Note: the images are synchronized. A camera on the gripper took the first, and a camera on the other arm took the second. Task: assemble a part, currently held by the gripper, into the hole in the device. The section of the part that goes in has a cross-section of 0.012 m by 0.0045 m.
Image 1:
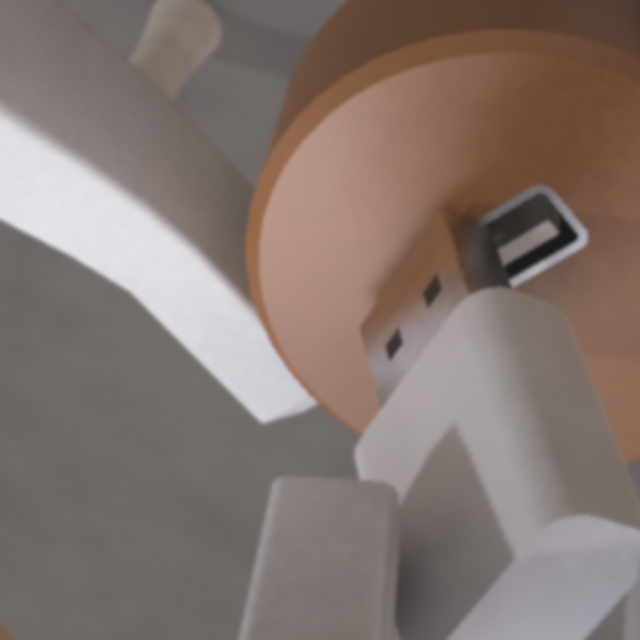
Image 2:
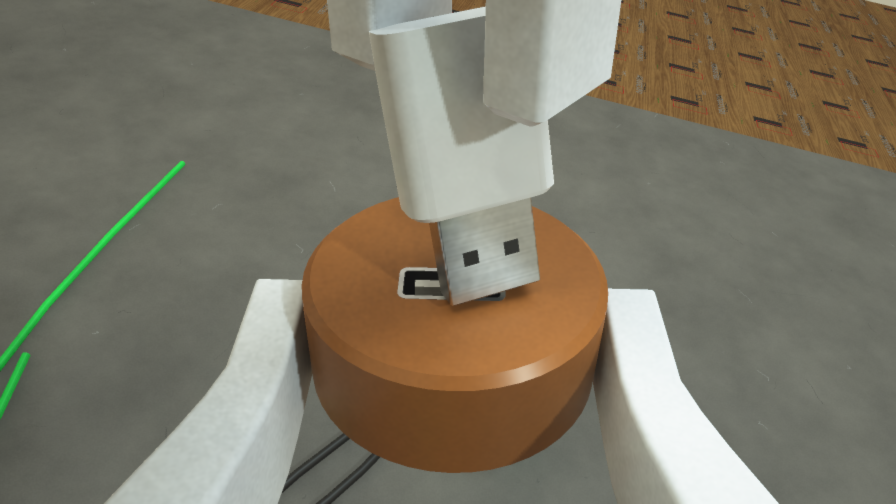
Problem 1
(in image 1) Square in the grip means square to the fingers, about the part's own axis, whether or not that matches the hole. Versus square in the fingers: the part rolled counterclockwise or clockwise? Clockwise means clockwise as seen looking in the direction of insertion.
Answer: clockwise

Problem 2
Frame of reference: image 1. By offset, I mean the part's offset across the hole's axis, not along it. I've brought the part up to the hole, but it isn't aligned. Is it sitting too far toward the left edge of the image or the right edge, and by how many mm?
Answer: The left edge, 4.9 mm

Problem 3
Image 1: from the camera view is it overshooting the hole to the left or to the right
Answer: to the left

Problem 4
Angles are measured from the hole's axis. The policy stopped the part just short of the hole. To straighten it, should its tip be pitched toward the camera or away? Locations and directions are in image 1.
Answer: Its tip should be pitched away from the camera.

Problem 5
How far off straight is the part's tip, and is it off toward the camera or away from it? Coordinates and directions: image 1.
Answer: 3.4°, toward the camera

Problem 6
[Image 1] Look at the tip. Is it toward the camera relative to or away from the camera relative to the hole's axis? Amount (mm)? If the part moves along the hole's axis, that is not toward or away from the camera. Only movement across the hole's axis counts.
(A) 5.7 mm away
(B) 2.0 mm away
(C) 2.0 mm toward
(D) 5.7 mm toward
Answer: B

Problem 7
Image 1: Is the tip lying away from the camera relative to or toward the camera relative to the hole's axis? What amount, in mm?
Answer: away, 2.0 mm

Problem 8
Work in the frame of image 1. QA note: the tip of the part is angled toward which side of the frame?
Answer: Left

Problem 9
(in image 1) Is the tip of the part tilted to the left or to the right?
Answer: The tip is tilted to the left.

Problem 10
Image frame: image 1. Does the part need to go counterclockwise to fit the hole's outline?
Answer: No

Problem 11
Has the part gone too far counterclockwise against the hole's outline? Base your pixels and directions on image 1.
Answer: Yes
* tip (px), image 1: (423, 277)
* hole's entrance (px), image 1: (493, 255)
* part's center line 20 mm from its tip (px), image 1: (483, 467)
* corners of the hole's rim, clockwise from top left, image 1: (406, 271), (542, 189), (582, 238), (446, 316)
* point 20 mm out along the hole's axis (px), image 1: (476, 426)
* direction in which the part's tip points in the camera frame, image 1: [-0.22, -0.67, 0.70]
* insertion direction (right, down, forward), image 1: [0.06, -0.62, 0.78]
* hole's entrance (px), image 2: (451, 283)
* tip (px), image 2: (490, 287)
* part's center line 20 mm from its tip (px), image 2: (468, 134)
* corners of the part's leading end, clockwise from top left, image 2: (440, 293), (526, 268), (541, 281), (451, 307)
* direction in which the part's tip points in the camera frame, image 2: [0.15, 0.91, 0.39]
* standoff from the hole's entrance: 1.1 mm
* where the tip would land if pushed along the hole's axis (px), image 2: (490, 294)
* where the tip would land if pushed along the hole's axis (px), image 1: (425, 269)

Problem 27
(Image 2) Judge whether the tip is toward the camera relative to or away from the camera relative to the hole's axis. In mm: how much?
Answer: toward, 1.7 mm
